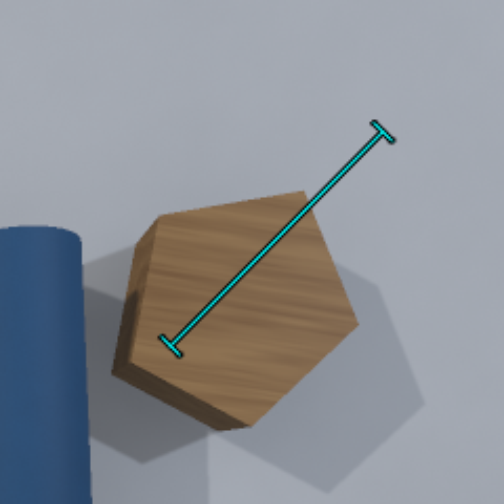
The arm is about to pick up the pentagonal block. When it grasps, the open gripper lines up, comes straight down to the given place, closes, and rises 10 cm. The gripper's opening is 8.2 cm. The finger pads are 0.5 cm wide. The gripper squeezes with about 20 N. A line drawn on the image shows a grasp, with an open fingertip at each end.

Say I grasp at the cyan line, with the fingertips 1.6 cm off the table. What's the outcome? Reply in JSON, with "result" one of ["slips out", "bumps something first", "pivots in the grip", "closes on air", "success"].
{"result": "bumps something first"}
